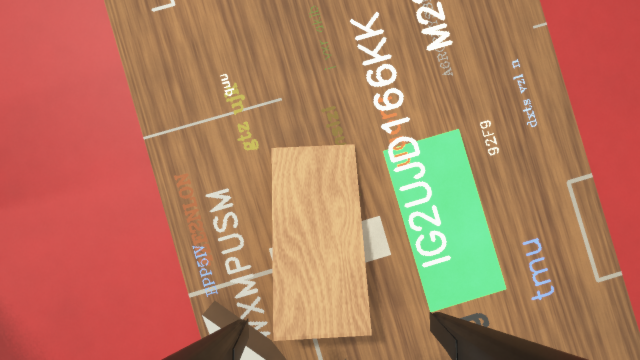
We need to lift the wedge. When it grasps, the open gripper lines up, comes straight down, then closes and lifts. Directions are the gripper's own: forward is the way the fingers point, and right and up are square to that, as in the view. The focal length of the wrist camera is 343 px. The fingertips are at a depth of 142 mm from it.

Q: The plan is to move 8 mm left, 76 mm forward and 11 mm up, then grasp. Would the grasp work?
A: Yes

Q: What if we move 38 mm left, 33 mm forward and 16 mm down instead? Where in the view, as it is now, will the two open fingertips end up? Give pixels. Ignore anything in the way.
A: (186, 336) and (335, 330)
